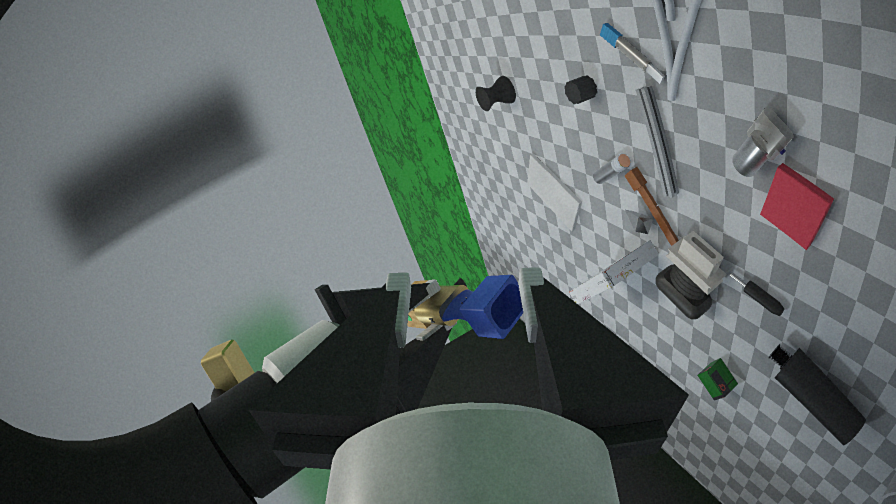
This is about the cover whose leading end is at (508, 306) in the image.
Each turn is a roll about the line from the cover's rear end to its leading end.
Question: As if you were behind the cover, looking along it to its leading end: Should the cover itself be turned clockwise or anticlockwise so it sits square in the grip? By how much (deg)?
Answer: anticlockwise, 11°

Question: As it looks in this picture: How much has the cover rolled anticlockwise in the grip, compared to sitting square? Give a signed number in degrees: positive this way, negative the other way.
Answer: 11

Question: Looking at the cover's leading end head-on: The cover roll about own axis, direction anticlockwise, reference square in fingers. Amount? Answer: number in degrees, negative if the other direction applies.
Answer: 11

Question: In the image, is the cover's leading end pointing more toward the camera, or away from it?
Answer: toward

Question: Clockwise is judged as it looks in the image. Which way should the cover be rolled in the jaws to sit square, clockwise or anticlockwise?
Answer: clockwise
